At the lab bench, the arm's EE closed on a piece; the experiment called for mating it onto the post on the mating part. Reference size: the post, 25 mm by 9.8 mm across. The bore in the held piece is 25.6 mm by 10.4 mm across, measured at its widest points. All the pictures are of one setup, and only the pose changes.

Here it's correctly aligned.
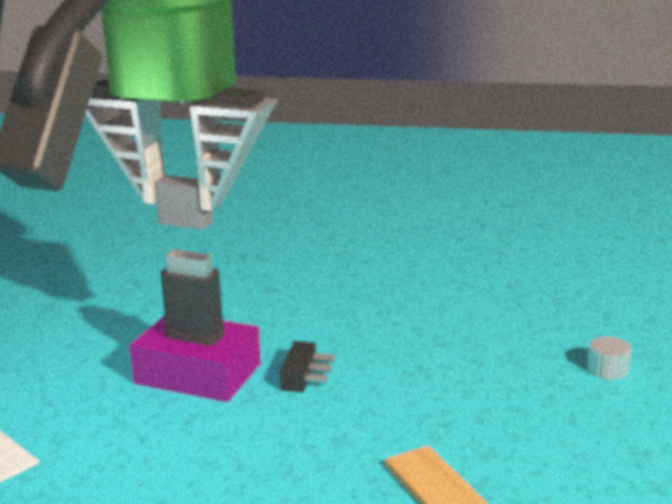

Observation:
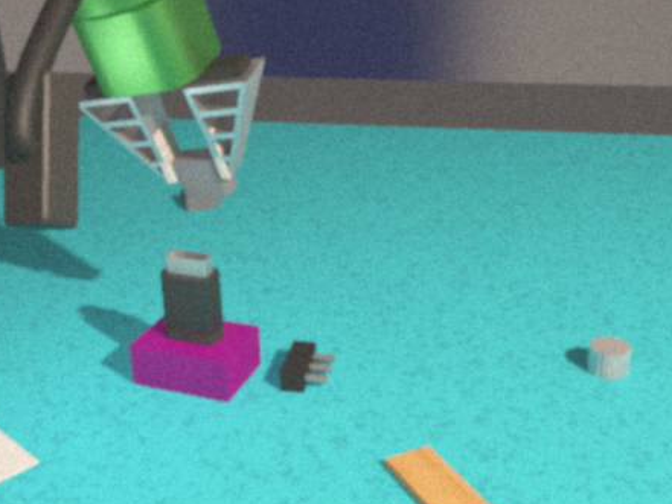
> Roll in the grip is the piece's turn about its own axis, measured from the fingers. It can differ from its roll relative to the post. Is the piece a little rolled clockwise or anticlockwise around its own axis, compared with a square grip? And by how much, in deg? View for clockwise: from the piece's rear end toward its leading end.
0°

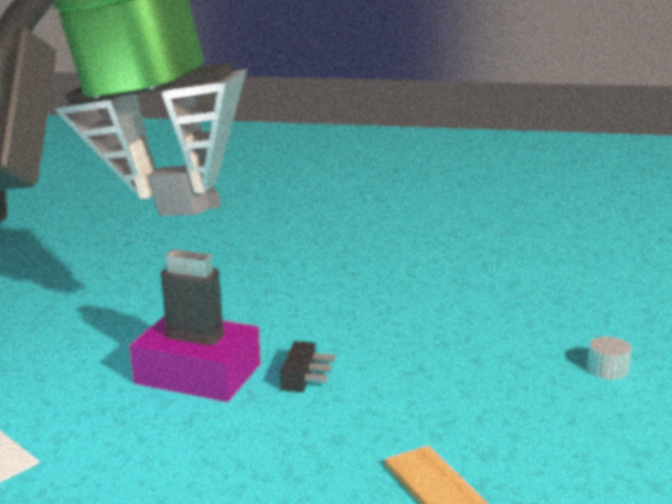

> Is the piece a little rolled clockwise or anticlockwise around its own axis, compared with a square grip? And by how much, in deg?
clockwise, 6°

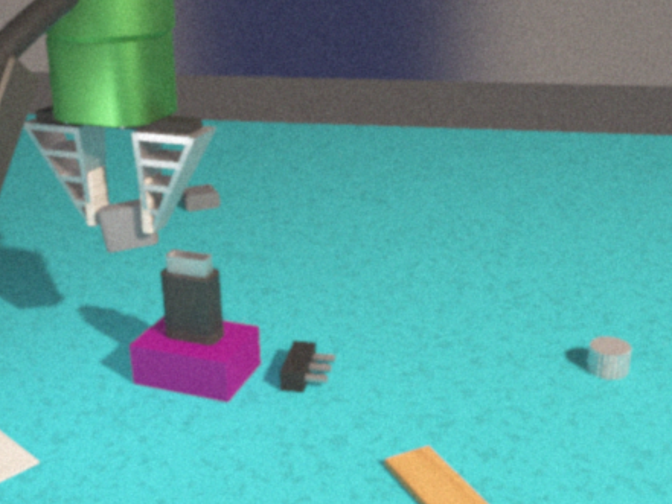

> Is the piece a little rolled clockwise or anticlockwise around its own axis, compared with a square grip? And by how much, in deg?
anticlockwise, 26°

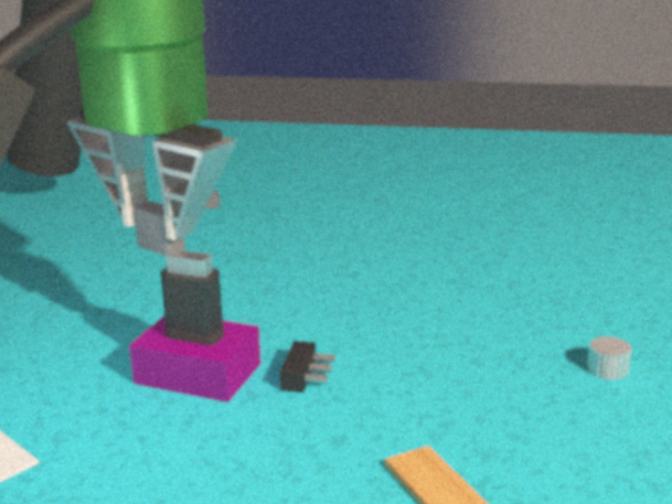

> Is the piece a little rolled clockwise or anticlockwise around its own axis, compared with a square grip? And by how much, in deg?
clockwise, 3°
